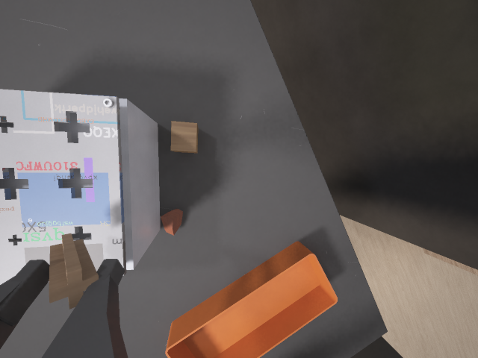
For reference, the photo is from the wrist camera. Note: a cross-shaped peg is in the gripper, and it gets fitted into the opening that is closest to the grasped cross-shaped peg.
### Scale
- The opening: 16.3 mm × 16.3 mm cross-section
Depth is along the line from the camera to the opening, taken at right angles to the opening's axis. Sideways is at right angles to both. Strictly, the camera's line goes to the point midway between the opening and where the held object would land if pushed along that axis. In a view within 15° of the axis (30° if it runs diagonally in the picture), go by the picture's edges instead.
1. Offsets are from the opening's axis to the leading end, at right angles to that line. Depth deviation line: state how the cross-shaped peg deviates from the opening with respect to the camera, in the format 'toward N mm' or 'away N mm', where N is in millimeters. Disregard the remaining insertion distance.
toward 5.4 mm

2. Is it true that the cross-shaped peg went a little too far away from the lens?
No

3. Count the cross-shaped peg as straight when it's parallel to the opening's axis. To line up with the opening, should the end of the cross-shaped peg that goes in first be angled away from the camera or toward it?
toward

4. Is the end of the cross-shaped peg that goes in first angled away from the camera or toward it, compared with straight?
away

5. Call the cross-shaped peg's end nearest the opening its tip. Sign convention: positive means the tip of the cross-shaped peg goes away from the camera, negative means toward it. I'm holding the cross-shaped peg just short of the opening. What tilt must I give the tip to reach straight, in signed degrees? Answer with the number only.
-31
